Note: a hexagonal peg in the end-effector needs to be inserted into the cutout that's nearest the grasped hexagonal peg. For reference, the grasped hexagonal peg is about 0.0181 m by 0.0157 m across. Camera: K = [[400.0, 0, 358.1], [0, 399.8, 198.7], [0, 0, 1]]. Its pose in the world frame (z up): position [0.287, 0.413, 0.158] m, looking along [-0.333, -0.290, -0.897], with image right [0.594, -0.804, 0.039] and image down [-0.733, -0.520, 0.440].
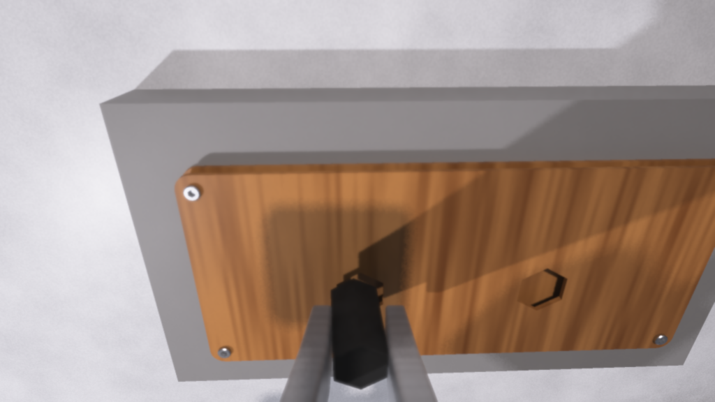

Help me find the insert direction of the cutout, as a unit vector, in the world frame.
[0.00, 0.00, -1.00]
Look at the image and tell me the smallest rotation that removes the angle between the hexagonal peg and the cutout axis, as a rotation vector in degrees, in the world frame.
[-3, -1, 0]
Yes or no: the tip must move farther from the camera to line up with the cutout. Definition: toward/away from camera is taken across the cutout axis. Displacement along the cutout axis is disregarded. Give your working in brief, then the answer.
Tip at (353, 298), cutout at (360, 294)
Gap along the axis ≈ 4.2 mm
Pushed straight in, it lands at (353, 290)
Its miss has a component of 4.6 px closer to the camera
Scale that way ≈ 2.23 px/mm
Offset = 4.6 / 2.23 = 2.1 mm
Answer: yes
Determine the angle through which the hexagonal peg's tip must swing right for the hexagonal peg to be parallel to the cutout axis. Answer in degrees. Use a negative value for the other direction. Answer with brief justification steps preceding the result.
Tip at (353, 298)
20 mm back along its center line: (358, 343)
If it were straight, that would be at (355, 342)
The difference has a component of 2.9 px right
At about 3.32 px/mm, that's 2.9 / 3.32 = 0.9 mm
Its tail end leans asin(0.9 / 20) = 3° that way, so its tip points left
Answer: 3
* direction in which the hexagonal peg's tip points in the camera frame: [-0.08, -0.46, 0.89]
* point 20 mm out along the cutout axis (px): (363, 336)
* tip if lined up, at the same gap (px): (360, 302)
